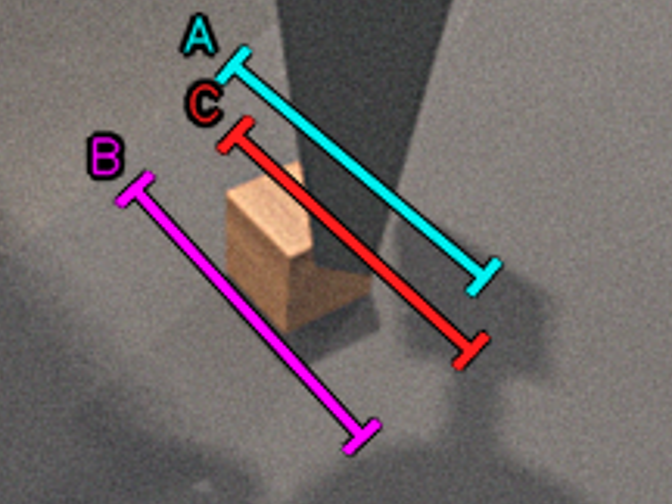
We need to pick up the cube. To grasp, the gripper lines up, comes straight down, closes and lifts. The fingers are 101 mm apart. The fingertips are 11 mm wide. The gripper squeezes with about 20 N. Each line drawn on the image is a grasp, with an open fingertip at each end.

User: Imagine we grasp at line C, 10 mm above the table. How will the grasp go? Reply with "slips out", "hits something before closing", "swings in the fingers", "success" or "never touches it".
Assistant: success
